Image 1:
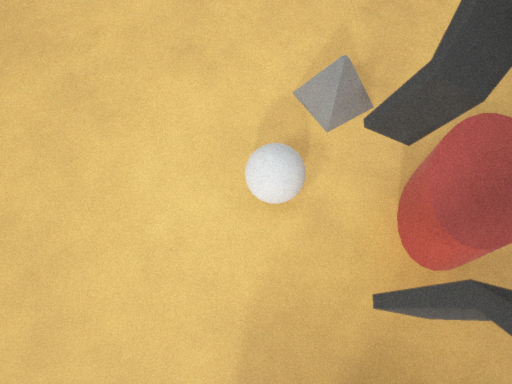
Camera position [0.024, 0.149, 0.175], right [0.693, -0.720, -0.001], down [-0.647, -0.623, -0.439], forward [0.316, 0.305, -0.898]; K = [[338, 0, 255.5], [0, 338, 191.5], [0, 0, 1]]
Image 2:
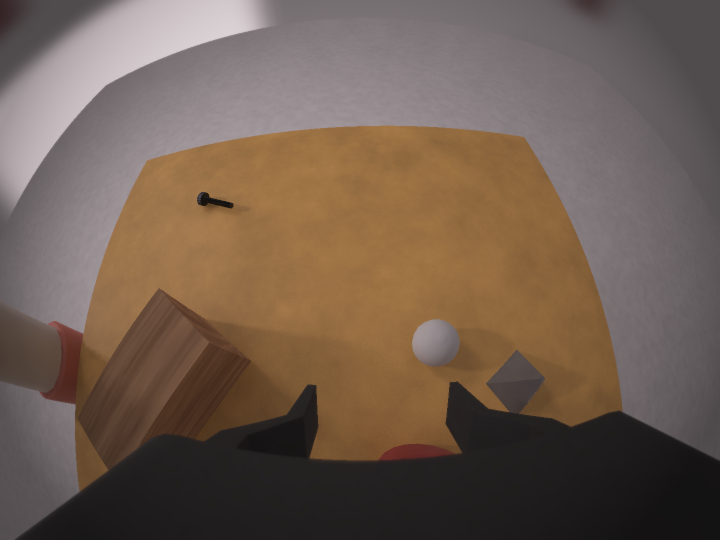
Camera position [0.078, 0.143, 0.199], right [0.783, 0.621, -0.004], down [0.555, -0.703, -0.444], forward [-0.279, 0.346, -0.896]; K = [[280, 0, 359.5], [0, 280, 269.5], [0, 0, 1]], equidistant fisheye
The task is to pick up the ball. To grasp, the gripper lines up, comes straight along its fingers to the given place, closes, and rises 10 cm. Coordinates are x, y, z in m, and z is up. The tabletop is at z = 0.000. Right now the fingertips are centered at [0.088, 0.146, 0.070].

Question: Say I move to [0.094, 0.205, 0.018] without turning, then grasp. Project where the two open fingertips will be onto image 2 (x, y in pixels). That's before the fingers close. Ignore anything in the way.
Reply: [393, 340] and [477, 337]

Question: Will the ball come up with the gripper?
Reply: Yes.

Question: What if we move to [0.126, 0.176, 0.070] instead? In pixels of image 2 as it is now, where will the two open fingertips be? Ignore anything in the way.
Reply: [424, 405] and [534, 391]

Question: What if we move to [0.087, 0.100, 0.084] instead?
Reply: [242, 480] and [386, 491]

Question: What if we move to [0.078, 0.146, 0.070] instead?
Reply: [299, 391] and [429, 391]

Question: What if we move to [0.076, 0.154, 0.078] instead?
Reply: [303, 375] and [440, 373]
